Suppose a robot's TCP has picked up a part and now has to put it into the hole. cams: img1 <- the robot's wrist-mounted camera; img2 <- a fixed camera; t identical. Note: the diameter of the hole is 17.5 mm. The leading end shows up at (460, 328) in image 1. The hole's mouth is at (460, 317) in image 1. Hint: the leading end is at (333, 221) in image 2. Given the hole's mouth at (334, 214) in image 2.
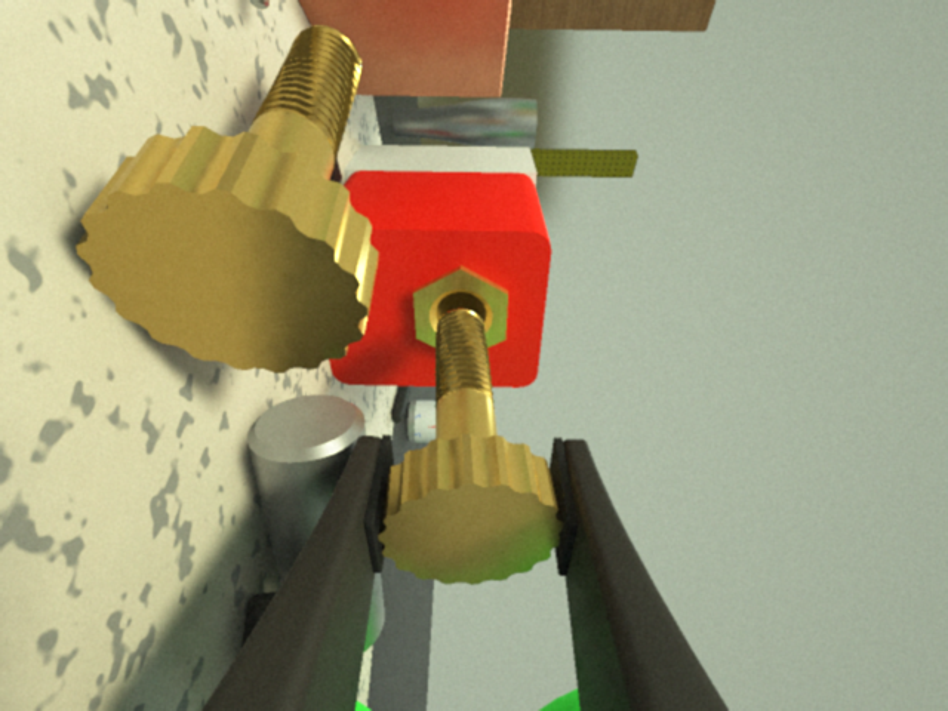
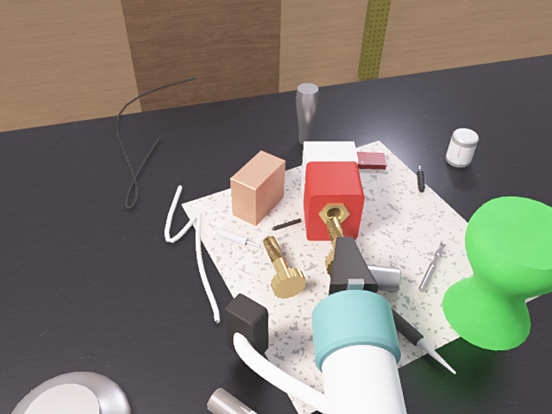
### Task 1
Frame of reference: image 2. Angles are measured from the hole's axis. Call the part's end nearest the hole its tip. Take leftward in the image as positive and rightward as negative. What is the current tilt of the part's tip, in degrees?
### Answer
3°

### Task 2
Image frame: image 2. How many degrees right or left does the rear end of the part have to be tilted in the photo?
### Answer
3° left.

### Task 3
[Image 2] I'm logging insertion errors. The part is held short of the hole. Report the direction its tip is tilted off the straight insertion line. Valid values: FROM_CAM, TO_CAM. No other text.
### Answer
FROM_CAM

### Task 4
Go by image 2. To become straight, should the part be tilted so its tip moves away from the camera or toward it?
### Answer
It should be tilted so its tip moves toward the camera.

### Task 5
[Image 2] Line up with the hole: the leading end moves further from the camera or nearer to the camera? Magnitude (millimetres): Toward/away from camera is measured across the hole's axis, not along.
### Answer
further, 0.7 mm
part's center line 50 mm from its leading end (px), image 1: (467, 449)
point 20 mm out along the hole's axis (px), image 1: (459, 351)
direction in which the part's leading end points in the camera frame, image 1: [-0.05, -0.63, 0.77]
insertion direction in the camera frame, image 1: [0.01, -0.60, 0.80]
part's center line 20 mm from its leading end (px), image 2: (335, 232)
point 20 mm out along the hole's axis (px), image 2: (336, 226)
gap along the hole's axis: 10.9 mm
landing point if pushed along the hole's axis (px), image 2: (332, 214)
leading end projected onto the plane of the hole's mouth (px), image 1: (461, 310)

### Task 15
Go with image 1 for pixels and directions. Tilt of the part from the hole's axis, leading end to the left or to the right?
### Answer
left

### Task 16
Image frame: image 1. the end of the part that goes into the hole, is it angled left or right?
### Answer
left
